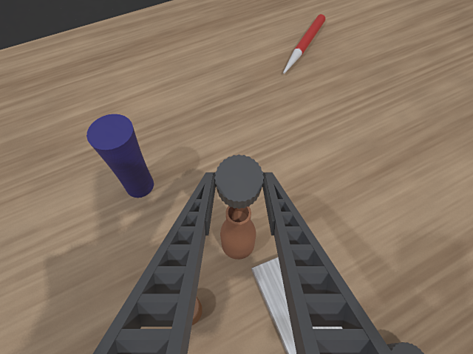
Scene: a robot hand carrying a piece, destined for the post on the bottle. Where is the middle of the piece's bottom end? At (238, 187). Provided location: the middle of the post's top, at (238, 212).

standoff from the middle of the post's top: 31 mm
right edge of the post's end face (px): (251, 212)
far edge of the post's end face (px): (238, 201)
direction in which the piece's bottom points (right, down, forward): [0.00, 0.27, 0.96]
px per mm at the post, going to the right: 1.7
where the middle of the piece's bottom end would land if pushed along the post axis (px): (238, 212)
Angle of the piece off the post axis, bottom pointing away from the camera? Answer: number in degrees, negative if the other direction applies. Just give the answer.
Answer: 15
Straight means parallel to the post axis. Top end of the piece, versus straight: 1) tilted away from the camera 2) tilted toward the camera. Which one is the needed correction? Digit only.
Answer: 1
